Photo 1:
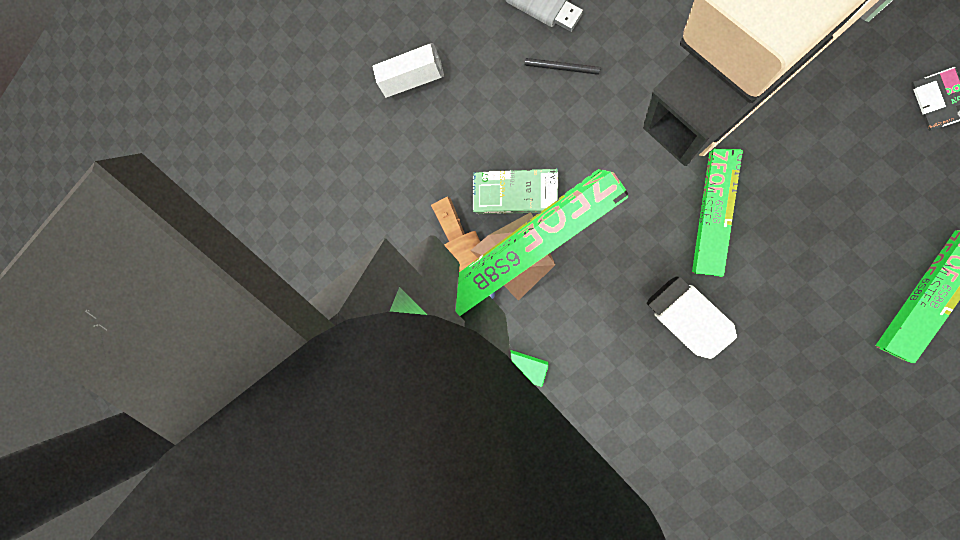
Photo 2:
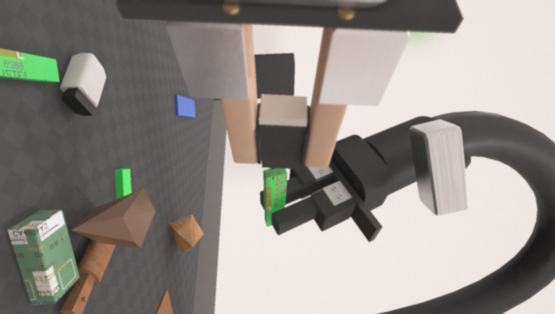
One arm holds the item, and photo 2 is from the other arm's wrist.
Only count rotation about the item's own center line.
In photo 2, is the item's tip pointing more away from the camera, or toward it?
toward

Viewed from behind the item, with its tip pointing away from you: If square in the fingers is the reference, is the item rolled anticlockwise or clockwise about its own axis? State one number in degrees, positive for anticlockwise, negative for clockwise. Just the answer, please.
9.3

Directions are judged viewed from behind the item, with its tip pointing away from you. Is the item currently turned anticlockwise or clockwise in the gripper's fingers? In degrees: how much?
9.3° anticlockwise

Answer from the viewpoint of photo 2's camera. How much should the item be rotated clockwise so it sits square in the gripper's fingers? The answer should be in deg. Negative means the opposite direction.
-9.3
